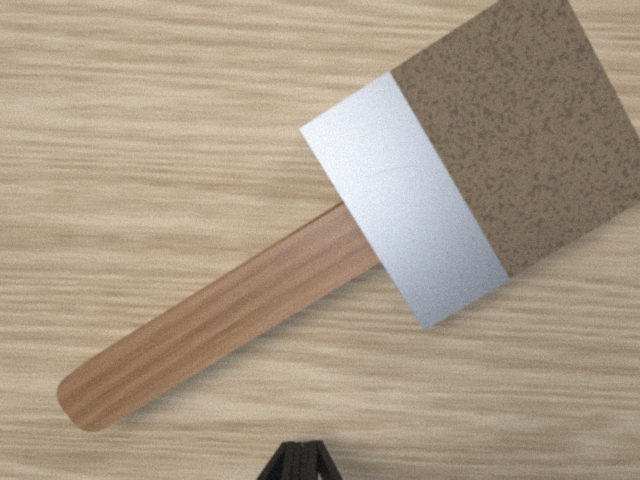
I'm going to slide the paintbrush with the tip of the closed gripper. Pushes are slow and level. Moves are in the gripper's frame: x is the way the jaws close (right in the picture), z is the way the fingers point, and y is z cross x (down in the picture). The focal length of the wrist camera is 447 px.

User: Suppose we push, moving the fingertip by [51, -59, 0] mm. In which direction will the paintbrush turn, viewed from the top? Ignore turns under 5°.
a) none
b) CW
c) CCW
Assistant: c

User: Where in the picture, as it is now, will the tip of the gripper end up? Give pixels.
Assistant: [480, 244]

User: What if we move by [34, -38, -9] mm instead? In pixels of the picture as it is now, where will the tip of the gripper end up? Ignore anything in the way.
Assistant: [425, 333]

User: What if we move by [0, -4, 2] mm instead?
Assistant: [302, 436]

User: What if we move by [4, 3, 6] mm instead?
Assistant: [316, 450]
